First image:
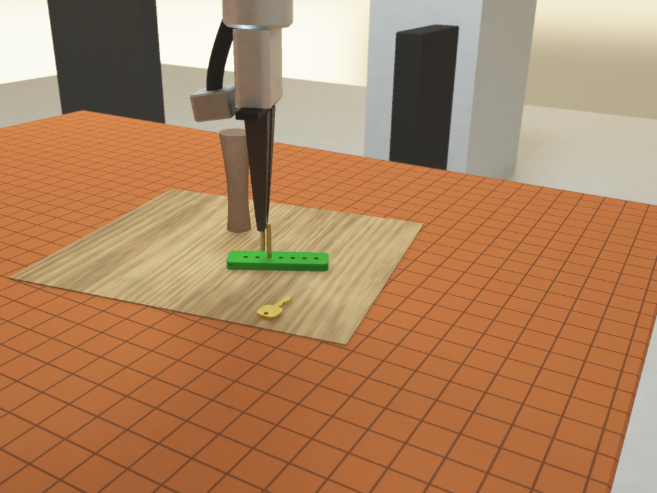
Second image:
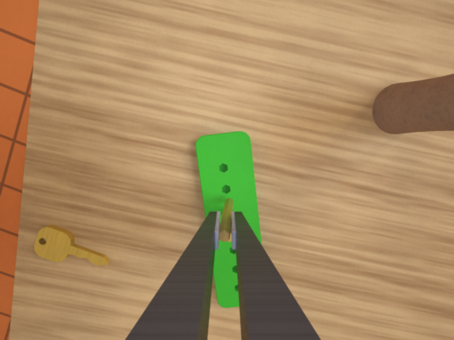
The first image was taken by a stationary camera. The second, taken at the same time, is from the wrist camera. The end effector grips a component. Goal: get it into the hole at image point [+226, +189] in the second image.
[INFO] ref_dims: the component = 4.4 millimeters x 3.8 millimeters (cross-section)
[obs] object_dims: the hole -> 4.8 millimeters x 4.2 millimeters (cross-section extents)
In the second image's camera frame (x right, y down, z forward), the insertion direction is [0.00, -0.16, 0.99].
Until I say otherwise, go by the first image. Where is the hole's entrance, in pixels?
[257, 257]
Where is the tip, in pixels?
[262, 250]
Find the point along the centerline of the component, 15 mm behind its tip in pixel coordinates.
[262, 236]
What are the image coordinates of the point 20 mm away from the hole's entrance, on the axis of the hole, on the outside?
[257, 237]
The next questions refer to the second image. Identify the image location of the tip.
[229, 201]
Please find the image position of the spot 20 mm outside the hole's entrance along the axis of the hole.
[226, 199]
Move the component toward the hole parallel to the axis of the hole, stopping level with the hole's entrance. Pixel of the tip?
[229, 198]
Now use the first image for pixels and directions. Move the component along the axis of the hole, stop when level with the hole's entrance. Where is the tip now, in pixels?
[262, 256]
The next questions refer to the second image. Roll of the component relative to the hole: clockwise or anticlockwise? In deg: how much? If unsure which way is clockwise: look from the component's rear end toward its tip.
Hard to tell from this view: probably between 19.0° clockwise and 10.0° anticlockwise. A closer look or another angle would help.
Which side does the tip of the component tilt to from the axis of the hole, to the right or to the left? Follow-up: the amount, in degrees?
Right, 3.1°
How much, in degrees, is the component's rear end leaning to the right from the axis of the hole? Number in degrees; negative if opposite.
-3.1
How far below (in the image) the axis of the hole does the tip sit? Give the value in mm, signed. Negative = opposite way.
4.8
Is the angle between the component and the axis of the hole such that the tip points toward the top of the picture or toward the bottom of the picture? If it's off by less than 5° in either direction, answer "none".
none
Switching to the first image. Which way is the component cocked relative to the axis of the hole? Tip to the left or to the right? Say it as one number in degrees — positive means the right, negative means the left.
-0.7
